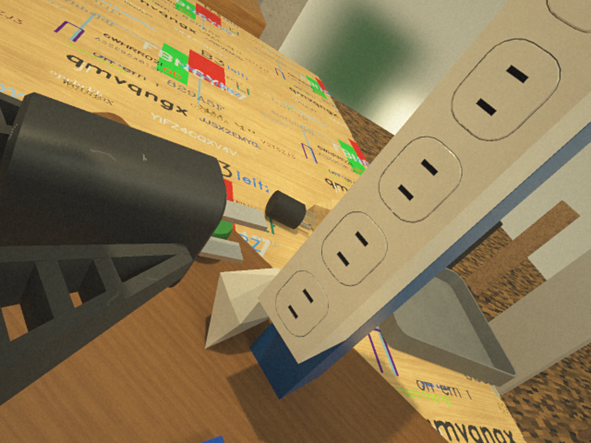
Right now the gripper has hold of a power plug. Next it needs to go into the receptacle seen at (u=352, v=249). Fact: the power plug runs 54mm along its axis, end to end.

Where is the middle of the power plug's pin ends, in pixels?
(252, 237)
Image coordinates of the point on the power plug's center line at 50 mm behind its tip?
(28, 183)
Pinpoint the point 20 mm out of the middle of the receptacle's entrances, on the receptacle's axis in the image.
(324, 253)
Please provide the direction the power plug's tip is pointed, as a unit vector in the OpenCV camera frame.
[0.79, 0.24, 0.57]
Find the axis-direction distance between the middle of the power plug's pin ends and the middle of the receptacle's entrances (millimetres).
69 mm
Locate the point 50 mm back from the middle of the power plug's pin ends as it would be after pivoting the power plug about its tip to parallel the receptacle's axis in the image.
(32, 258)
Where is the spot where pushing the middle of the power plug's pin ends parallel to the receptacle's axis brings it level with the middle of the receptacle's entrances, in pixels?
(376, 226)
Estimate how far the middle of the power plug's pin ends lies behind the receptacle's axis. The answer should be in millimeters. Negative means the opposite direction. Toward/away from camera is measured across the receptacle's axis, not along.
-13
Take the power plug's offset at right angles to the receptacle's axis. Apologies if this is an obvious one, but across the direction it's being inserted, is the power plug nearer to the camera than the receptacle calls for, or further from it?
nearer
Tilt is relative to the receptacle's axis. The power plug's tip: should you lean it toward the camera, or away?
away
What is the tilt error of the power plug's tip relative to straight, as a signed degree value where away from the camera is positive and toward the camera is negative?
-12°
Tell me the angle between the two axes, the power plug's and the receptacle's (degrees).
21°
